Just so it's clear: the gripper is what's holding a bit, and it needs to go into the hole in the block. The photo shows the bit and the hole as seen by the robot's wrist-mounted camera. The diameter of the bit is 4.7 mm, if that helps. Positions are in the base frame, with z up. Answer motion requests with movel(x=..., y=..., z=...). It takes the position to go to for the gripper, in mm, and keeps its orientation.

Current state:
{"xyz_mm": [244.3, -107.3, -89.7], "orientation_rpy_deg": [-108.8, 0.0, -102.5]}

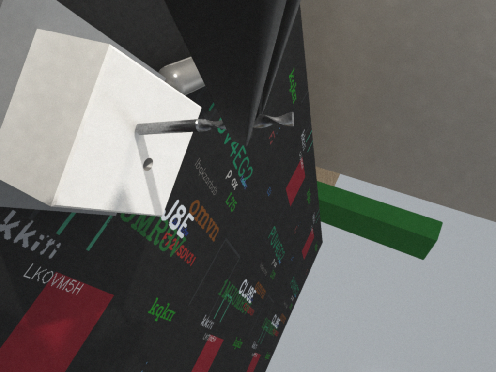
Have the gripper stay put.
movel(x=244.3, y=-107.3, z=-89.7)
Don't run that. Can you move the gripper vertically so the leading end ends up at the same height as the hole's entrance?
movel(x=244.3, y=-107.3, z=-90.4)
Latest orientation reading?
[-108.8, 0.0, -102.5]
